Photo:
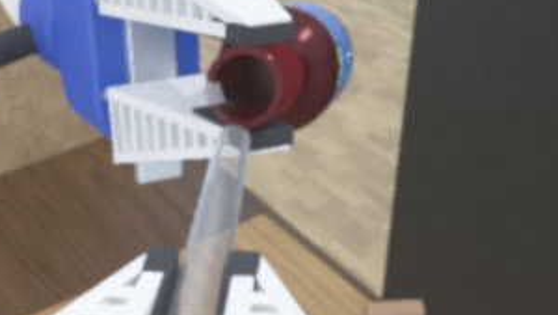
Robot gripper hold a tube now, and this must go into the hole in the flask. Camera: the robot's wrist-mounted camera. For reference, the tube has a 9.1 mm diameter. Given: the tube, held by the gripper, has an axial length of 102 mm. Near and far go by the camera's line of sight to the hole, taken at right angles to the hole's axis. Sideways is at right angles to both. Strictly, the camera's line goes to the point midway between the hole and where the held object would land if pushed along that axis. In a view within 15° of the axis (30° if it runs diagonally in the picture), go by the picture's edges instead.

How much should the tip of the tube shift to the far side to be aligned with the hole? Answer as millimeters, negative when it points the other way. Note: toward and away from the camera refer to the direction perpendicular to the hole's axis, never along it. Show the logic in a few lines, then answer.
Leading end at (233, 141), hole at (243, 88)
Gap along the axis ≈ 1.2 mm
Pushed straight in, it lands at (234, 140)
Its miss has a component of 33.2 px to the far side
Scale that way ≈ 3.69 px/mm
Offset = 33.2 / 3.69 = 9.0 mm
Final answer: -9.0
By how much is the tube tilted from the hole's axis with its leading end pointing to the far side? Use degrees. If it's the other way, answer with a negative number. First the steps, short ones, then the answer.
Leading end at (233, 141)
50 mm back along its center line: (217, 213)
If it were straight, that would be at (176, 182)
The difference has a component of 17.6 px to the near side
At about 4.39 px/mm, that's 17.6 / 4.39 = 4.0 mm
Its rear end leans asin(4.0 / 50) = 5° that way, so its leading end points to the far side
Final answer: 5
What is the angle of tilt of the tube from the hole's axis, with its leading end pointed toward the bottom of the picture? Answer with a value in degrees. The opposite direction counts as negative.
-12
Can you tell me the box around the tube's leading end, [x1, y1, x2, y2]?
[216, 125, 250, 158]
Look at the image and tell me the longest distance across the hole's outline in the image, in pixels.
67 px
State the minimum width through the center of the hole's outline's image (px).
63 px
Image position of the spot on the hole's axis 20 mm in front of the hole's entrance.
(223, 97)
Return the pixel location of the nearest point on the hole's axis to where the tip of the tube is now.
(242, 88)
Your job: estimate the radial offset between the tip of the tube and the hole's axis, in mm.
13.9 mm
